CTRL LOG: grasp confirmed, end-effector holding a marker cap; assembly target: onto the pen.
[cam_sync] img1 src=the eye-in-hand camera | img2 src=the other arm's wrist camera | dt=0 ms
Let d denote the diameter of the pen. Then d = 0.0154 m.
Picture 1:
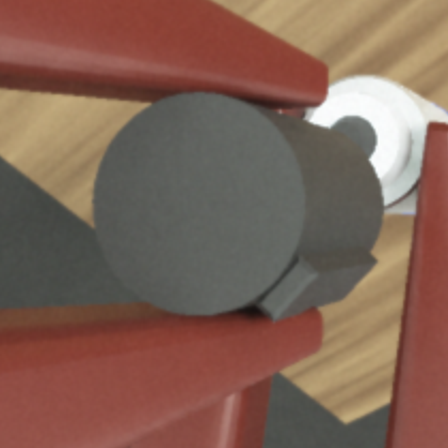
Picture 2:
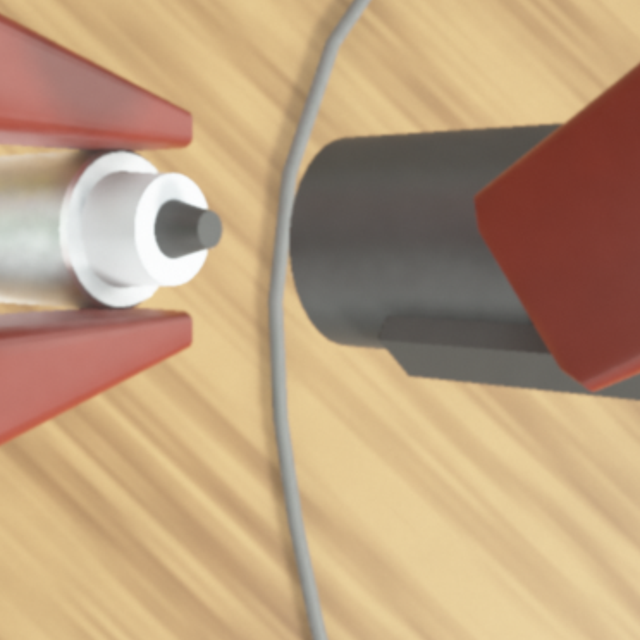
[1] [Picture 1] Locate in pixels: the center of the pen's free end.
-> [344, 138]
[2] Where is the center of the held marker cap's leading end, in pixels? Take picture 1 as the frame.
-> [302, 206]
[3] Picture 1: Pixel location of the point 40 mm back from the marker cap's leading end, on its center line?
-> [211, 203]
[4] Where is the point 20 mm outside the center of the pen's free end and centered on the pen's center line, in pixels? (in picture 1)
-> [314, 130]
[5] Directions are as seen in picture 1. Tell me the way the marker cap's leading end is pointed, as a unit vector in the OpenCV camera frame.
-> [0.22, 0.05, 0.98]
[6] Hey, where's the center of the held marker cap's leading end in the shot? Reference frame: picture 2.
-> [349, 241]
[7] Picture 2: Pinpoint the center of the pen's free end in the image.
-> [210, 229]
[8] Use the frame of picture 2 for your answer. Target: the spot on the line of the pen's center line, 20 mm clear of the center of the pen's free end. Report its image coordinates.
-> [350, 229]
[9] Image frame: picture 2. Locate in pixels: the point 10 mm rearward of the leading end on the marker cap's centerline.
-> [440, 242]
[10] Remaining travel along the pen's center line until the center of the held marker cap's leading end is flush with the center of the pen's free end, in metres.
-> 0.0263 m
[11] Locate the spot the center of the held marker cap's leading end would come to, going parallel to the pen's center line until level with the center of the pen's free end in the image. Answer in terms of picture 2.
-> [155, 239]
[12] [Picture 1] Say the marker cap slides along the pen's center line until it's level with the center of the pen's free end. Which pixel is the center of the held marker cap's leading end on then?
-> [343, 207]
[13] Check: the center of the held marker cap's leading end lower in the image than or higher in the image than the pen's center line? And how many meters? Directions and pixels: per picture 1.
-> lower, 0.0098 m
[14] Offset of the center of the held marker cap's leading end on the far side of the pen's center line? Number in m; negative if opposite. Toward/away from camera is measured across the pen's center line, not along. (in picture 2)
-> -0.0097
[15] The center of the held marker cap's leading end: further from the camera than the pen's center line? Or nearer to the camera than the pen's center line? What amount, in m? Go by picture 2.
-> nearer, 0.0097 m
